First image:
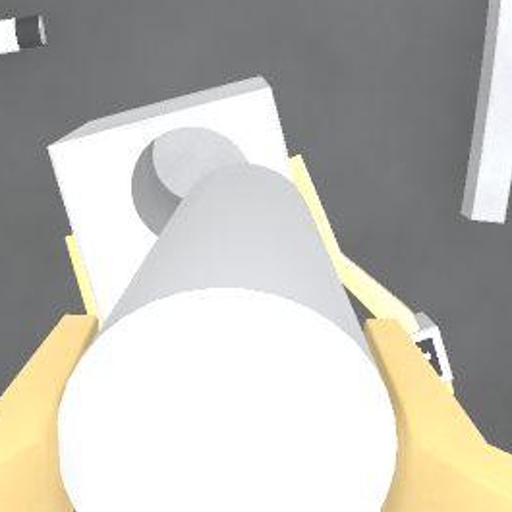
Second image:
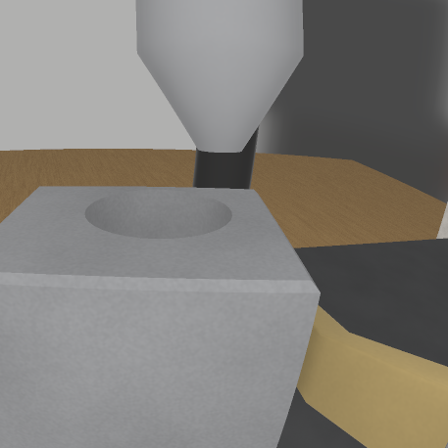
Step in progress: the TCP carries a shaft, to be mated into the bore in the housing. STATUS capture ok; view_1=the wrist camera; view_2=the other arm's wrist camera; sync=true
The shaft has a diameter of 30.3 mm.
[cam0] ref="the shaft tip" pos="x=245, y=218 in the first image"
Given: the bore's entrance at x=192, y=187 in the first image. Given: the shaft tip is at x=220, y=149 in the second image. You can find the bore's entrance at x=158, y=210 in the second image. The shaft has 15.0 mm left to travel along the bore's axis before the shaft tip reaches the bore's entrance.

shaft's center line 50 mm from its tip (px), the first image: x=241, y=263
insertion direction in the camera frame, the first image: [0.03, -0.25, 0.97]
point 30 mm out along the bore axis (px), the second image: x=158, y=69
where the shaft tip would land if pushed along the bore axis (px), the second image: x=215, y=224
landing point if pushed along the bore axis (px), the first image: x=244, y=206
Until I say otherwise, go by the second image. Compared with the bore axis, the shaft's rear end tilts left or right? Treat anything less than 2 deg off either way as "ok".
ok
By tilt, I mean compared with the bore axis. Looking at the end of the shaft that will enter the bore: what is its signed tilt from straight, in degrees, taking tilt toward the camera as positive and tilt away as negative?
3.6°
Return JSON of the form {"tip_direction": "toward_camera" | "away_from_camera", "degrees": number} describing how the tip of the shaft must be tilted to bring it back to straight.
{"tip_direction": "away_from_camera", "degrees": 3.6}
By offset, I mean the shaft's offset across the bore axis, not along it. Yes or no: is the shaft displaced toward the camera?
Yes
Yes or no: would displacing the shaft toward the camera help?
No
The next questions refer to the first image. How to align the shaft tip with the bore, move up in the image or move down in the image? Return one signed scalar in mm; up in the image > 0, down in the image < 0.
5
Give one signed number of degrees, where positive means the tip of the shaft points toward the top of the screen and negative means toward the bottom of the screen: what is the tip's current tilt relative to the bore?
-3.3
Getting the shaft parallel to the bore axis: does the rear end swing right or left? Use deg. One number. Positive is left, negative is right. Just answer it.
-1.8
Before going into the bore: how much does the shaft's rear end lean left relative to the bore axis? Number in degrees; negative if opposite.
1.8
